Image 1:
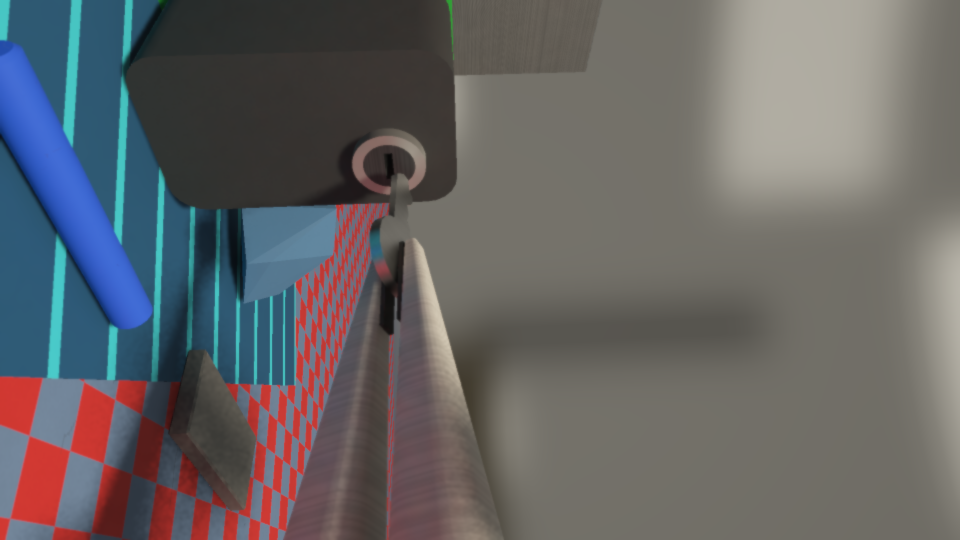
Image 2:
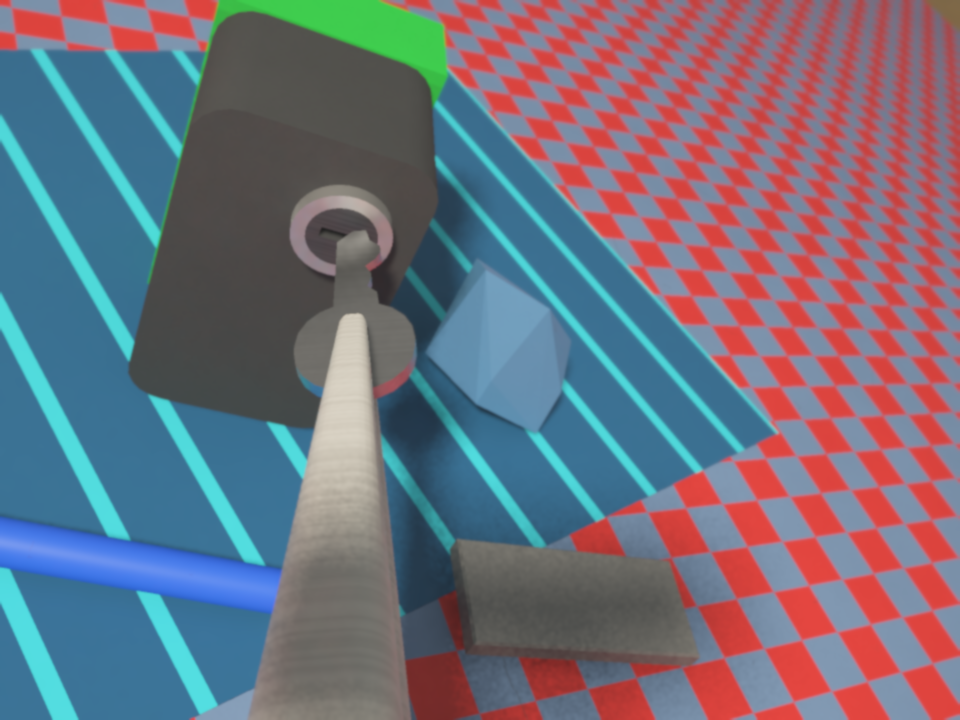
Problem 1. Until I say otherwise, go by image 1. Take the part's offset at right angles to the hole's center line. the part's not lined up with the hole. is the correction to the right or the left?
to the left
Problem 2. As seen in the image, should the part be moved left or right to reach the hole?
Left
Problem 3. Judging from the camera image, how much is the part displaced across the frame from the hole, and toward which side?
3.9 mm toward the right
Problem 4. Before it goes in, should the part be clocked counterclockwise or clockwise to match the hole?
clockwise
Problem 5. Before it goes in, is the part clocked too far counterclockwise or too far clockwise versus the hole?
counterclockwise
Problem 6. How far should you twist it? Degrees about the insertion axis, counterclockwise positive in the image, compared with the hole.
-26
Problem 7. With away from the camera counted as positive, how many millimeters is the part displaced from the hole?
2.2 mm
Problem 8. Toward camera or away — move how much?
2.2 mm toward the camera.
